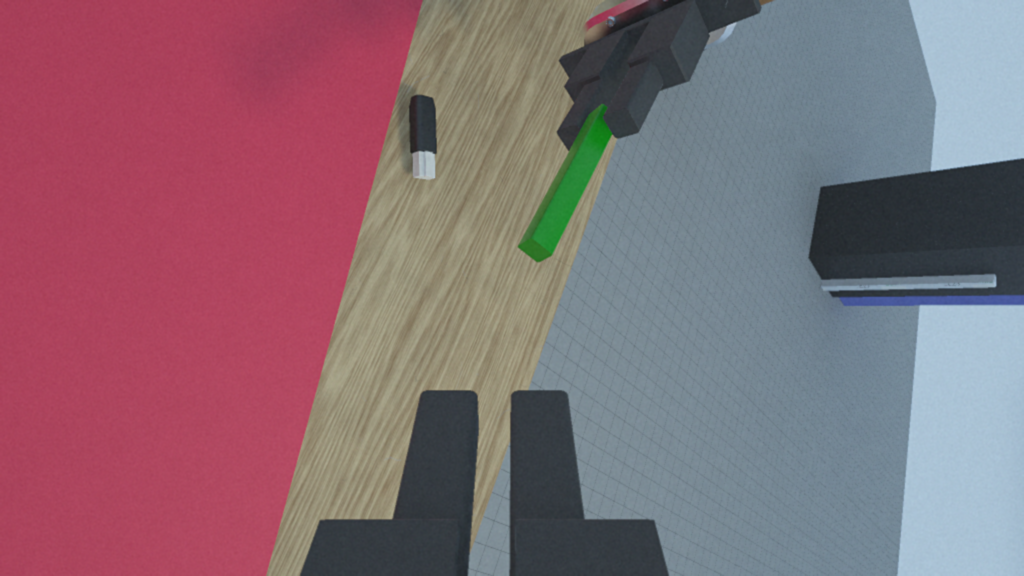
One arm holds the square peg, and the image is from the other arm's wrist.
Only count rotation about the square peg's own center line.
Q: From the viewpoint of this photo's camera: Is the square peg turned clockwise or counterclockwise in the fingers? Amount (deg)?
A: Counterclockwise, 18 degrees
